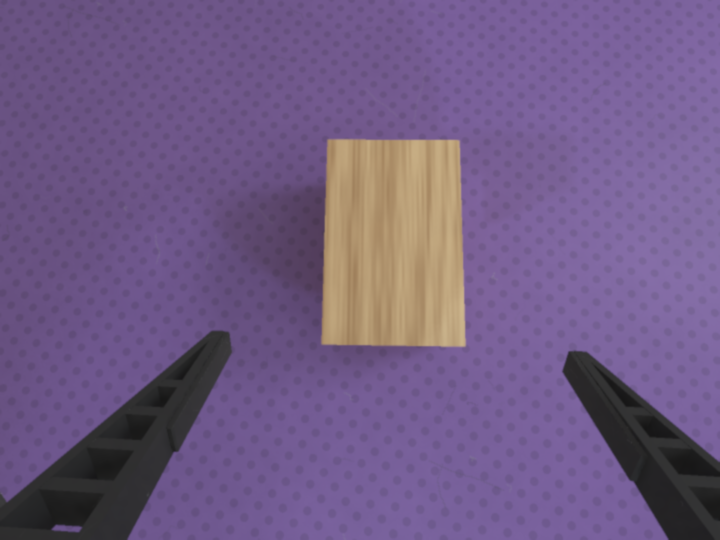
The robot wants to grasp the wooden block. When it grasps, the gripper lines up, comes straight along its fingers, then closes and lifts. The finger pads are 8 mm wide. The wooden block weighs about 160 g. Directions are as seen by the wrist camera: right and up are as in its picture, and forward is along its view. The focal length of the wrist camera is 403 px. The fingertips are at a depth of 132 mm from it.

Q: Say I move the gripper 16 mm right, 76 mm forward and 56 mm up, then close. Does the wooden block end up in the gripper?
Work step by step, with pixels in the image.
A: Open fingertips: [309, 207] and [520, 217]
Their height above the table: 17 mm
Way in: clear.
The fingers overlap it by 42 mm from their tips.
Width at the pads: 59 mm
Once gripped, the pads press on it head-on.
Weight: about 160 g
Center of mass: [389, 250]
The pads can hold that.
Answer: Yes.

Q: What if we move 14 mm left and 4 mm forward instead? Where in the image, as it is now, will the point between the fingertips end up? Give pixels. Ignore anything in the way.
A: [353, 349]

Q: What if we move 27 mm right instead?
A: [478, 351]

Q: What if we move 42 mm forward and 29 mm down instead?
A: [387, 398]

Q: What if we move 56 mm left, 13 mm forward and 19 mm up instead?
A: [236, 290]

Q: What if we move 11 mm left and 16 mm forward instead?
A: [363, 342]

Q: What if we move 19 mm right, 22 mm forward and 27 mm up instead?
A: [440, 268]

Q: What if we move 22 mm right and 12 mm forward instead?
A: [454, 344]
